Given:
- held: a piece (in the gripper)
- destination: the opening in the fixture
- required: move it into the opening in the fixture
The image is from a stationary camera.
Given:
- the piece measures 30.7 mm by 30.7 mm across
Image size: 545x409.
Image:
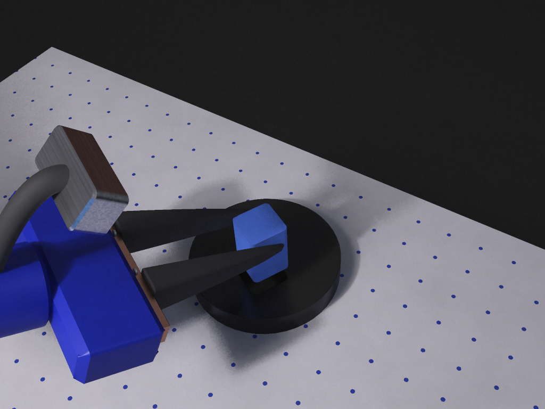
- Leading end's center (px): [262, 261]
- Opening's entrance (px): [261, 272]
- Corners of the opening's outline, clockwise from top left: [235, 267], [268, 251], [288, 278], [254, 295]
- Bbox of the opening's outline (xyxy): [235, 251, 288, 295]
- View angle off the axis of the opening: 37 deg
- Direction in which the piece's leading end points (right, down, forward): [0.04, 0.67, 0.74]
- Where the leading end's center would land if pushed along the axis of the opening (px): [263, 273]
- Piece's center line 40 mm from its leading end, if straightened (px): [259, 228]
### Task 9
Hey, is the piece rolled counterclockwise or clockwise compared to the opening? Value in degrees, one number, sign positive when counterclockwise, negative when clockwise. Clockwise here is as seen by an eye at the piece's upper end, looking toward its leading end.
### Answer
0
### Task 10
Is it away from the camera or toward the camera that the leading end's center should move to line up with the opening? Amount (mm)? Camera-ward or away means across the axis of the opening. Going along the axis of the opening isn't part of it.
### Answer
Away, 0.7 mm
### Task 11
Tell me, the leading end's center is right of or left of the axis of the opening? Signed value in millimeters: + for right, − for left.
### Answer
1.7
